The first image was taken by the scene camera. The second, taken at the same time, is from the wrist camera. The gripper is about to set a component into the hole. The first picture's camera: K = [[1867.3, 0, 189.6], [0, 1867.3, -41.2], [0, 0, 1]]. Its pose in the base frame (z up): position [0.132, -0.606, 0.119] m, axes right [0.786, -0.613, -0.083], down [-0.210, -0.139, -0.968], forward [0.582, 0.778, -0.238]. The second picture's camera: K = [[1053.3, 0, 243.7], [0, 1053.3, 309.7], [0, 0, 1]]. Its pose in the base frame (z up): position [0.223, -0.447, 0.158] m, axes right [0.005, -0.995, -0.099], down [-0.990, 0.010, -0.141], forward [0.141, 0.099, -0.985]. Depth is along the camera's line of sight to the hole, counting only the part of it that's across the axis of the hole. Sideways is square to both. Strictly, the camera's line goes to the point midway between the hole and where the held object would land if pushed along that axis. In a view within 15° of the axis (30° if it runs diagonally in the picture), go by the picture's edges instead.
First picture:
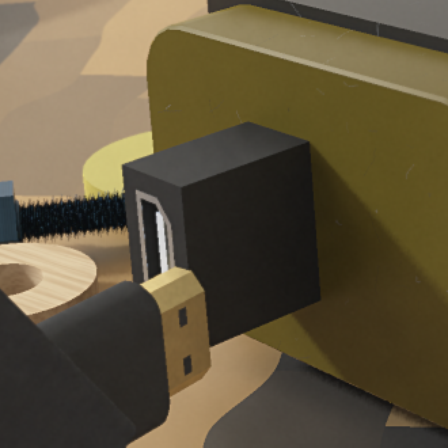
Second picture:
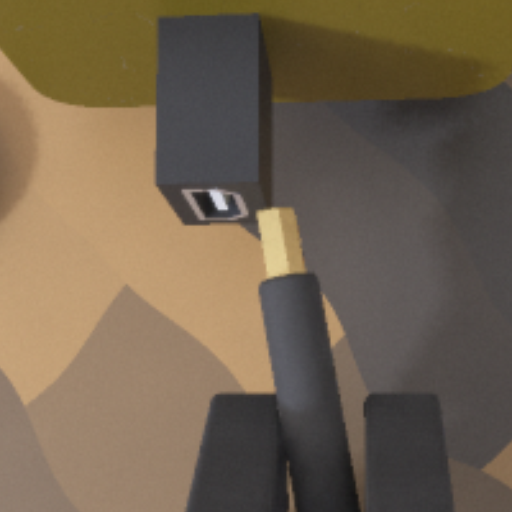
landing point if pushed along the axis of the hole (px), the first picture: [198, 322]
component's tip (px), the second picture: [278, 219]
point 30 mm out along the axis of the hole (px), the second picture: [216, 445]
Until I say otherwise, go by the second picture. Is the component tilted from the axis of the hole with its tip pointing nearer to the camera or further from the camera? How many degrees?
1 degree further
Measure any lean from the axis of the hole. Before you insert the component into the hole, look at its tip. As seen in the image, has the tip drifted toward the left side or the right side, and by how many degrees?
The left side, 10 degrees
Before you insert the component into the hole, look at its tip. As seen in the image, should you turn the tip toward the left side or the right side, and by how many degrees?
The right side, 10 degrees
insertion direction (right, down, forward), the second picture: [0.00, -0.99, 0.14]
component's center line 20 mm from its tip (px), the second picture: [304, 369]
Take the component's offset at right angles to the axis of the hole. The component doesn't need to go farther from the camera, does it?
No, it doesn't.
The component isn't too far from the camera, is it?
Yes, it is.
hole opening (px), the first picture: [158, 258]
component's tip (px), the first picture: [195, 323]
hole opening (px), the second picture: [218, 205]
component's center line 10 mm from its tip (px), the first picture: [138, 355]
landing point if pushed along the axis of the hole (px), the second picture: [278, 215]
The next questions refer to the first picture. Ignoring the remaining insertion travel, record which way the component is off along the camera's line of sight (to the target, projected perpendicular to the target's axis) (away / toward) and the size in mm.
Toward, 3.4 mm
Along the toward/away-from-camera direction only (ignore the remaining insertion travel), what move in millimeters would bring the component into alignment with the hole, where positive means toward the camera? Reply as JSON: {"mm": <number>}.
{"mm": -3.4}
